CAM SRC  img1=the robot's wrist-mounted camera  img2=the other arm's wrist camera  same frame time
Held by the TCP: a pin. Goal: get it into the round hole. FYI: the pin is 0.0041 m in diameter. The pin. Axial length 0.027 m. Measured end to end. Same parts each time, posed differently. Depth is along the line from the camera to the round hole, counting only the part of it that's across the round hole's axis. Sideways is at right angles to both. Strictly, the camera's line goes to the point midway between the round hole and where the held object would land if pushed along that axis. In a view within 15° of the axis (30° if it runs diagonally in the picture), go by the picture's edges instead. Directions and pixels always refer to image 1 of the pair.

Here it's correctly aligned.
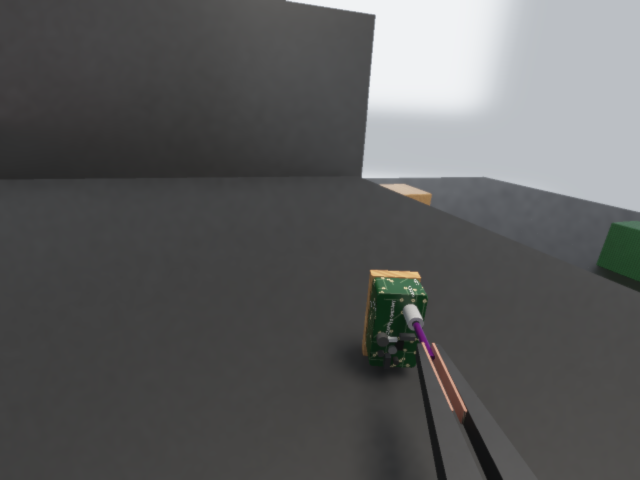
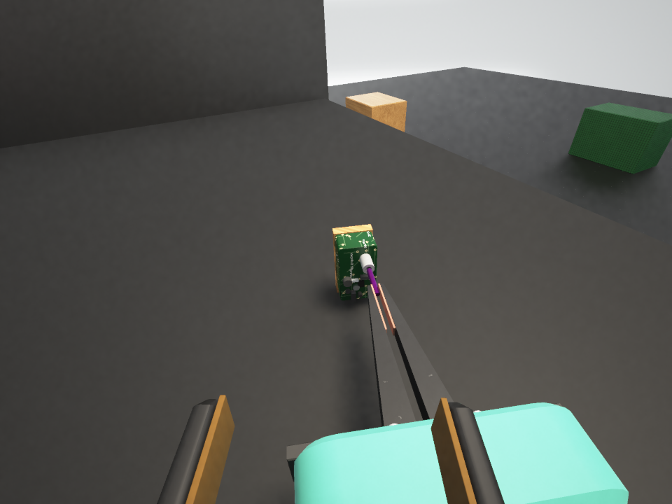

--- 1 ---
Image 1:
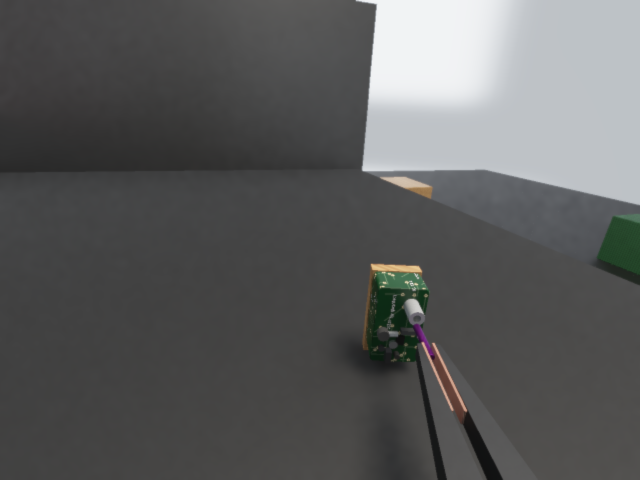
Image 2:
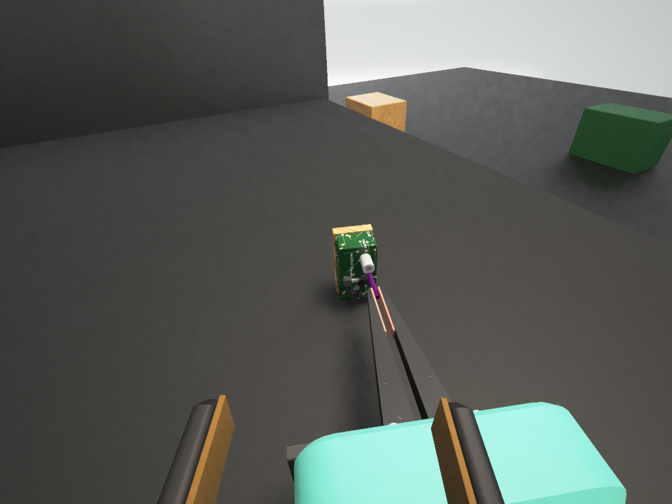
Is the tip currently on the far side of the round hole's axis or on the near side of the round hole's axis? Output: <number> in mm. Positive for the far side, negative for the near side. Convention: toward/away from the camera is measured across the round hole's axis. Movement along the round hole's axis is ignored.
+3.9
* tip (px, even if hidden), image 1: (416, 326)
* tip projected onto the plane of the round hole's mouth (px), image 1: (415, 325)

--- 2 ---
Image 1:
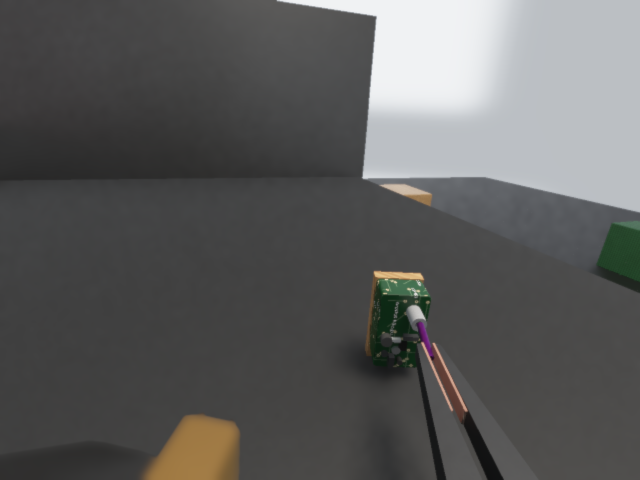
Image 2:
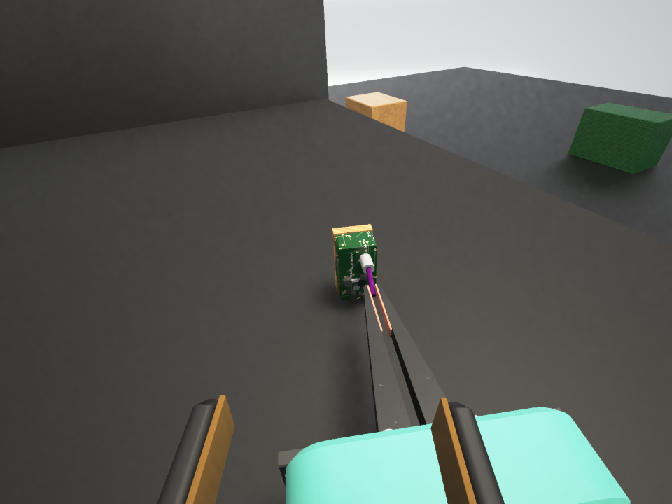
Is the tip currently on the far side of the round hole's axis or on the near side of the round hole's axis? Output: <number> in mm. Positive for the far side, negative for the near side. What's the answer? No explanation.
-2.9
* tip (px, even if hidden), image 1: (420, 324)
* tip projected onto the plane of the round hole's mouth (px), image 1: (418, 320)
